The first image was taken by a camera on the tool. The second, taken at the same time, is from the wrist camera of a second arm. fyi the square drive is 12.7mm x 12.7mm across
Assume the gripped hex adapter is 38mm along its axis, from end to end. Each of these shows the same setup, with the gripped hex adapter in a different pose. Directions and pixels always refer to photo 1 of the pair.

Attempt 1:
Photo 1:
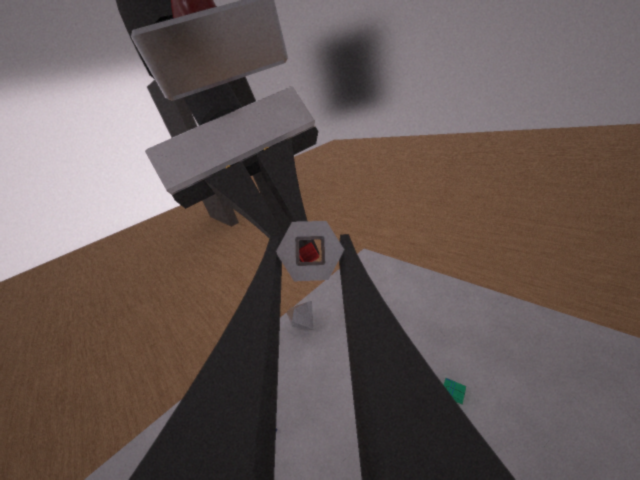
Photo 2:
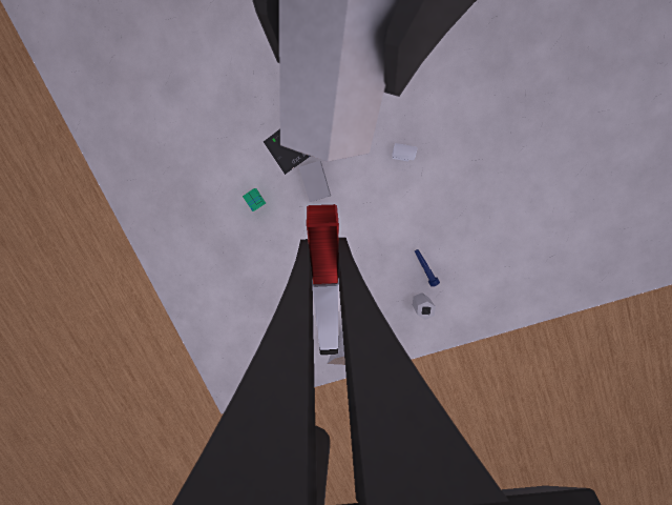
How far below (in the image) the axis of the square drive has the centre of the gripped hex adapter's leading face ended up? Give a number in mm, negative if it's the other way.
2

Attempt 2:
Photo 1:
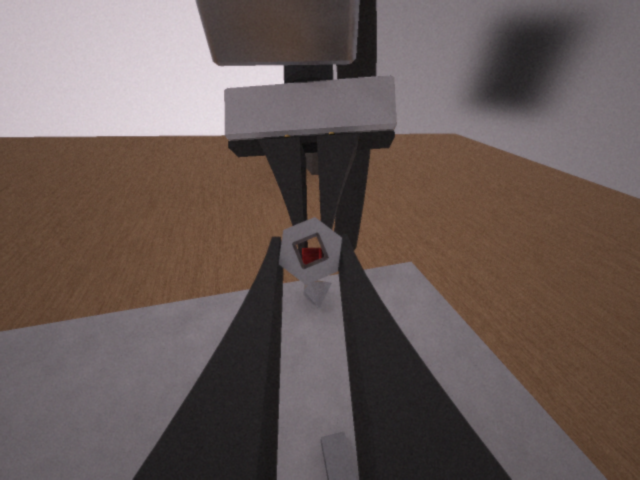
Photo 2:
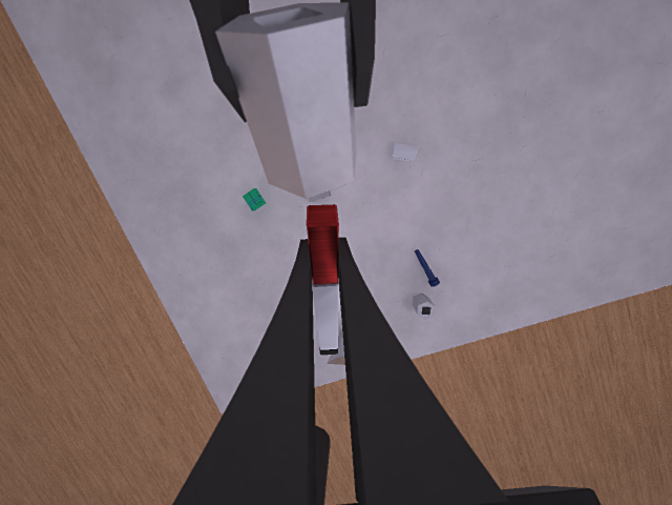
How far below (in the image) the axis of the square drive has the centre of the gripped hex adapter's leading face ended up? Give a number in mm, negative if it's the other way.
-4

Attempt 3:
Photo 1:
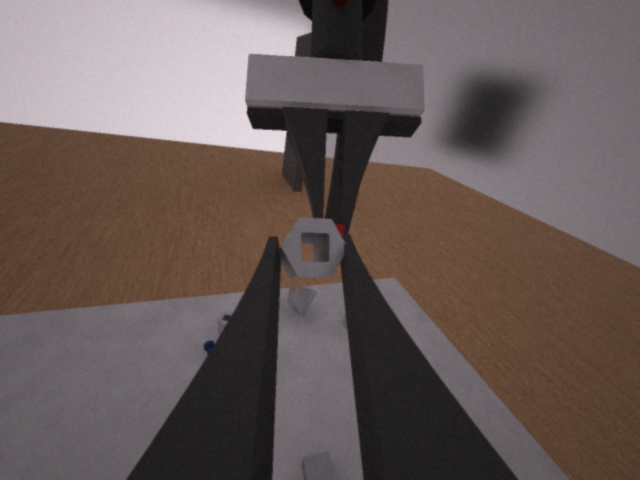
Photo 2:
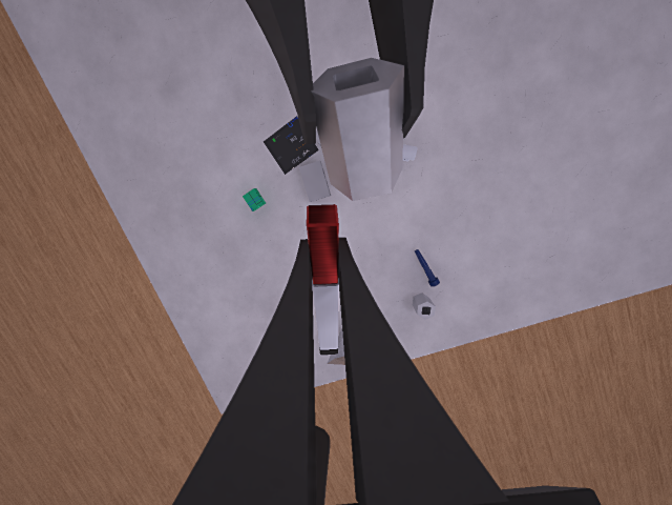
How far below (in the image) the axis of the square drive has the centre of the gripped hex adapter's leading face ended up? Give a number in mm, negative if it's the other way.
14

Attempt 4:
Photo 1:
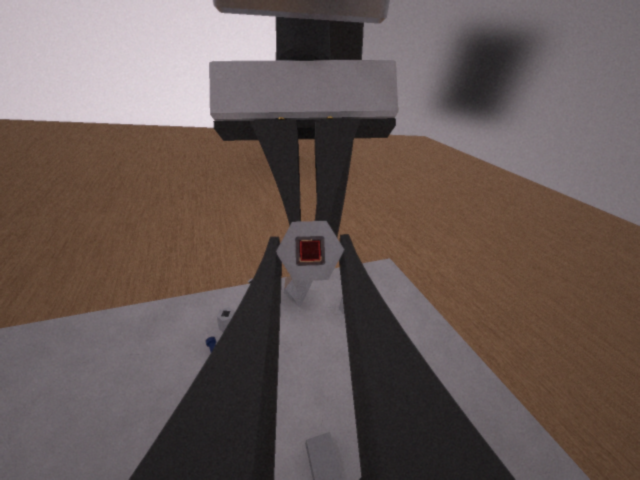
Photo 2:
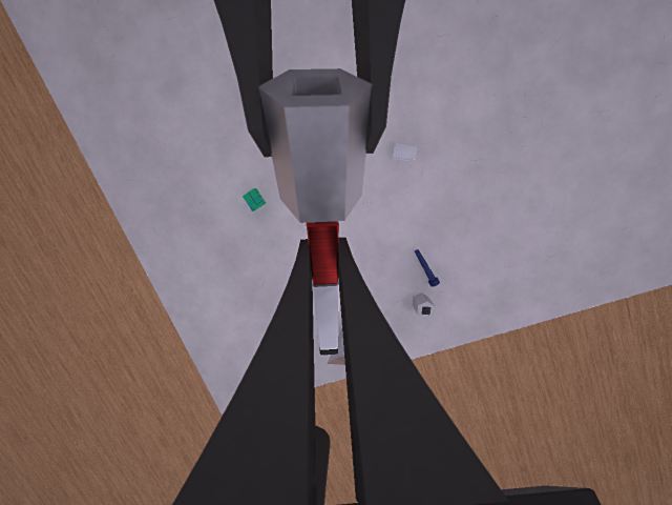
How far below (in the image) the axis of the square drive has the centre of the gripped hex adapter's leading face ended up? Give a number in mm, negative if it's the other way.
0

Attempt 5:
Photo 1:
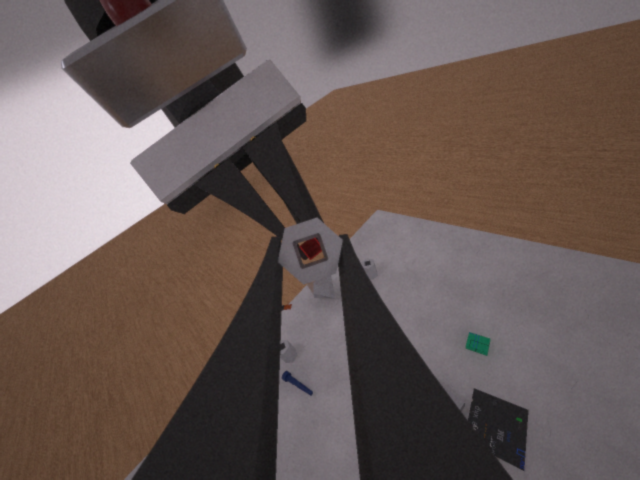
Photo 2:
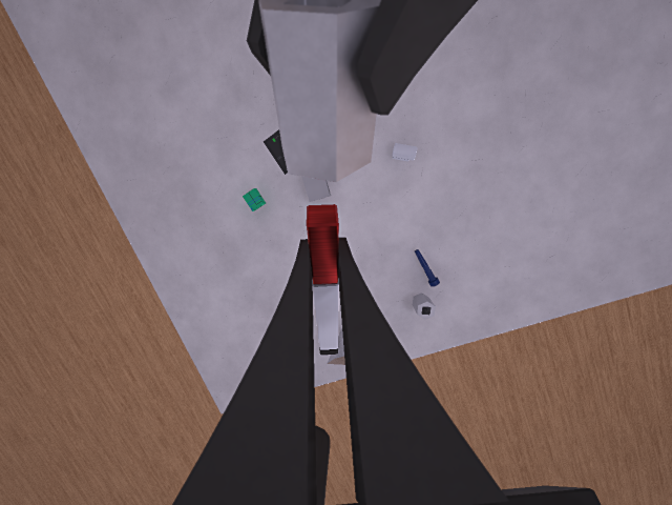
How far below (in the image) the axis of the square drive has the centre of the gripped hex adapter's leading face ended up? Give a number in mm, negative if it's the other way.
2
